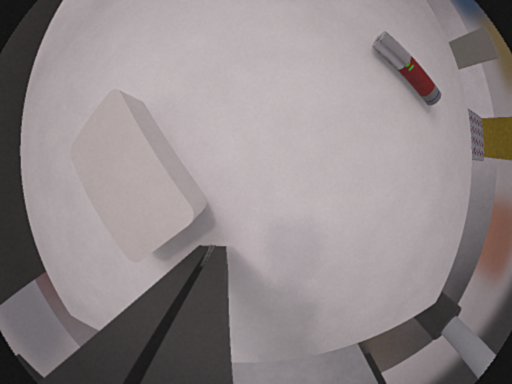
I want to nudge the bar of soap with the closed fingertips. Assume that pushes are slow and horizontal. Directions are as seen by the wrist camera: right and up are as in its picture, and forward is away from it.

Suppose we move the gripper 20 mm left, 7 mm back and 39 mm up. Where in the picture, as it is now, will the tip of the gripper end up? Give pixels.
(173, 188)

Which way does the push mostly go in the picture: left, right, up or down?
up

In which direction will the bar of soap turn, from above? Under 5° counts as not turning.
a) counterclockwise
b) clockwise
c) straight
a
